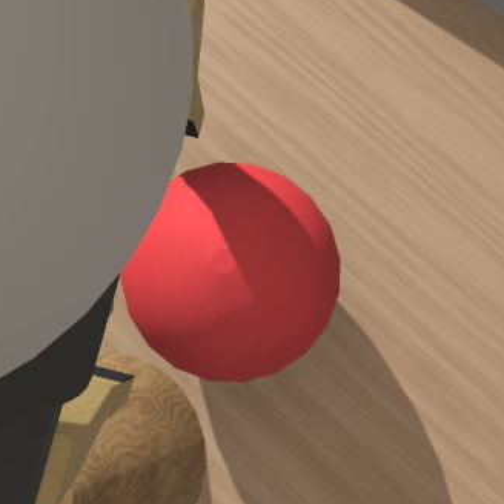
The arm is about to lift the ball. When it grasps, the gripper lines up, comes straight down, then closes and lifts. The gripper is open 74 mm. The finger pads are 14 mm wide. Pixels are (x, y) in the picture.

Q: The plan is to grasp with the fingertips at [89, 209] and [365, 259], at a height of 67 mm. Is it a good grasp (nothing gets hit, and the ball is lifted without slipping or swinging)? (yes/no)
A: no
